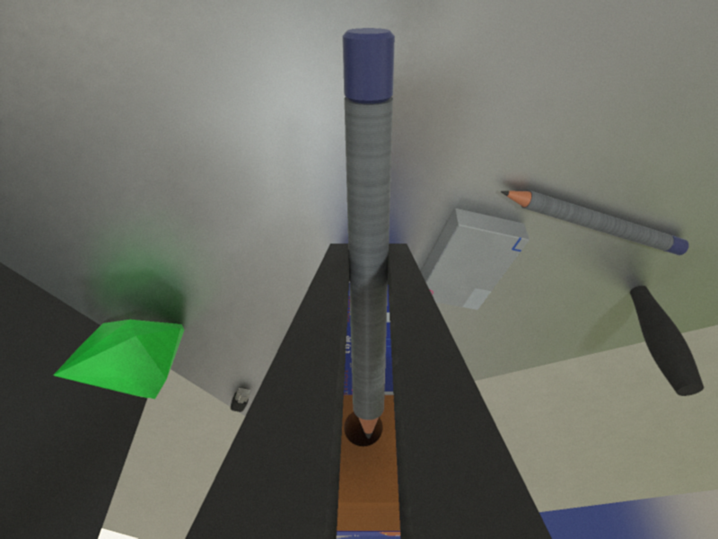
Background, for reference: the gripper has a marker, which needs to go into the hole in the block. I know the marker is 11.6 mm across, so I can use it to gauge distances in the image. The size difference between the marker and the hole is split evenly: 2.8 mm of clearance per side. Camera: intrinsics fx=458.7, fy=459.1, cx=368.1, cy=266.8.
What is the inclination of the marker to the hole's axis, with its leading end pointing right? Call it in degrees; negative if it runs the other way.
0
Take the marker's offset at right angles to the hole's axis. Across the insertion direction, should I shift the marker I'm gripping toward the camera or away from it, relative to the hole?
I should shift it away from the camera.
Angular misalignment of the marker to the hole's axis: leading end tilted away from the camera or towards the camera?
towards
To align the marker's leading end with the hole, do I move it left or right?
left
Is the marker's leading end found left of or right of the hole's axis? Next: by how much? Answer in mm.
2 mm right
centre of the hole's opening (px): (363, 427)
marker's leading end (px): (368, 436)
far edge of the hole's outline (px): (363, 408)
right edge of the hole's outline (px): (382, 426)
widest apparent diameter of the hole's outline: 39 px
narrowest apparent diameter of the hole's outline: 38 px
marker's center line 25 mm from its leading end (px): (368, 394)
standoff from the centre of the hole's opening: 18 mm
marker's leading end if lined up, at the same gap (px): (362, 409)
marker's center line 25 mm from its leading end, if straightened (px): (368, 408)
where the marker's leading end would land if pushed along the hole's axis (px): (368, 454)
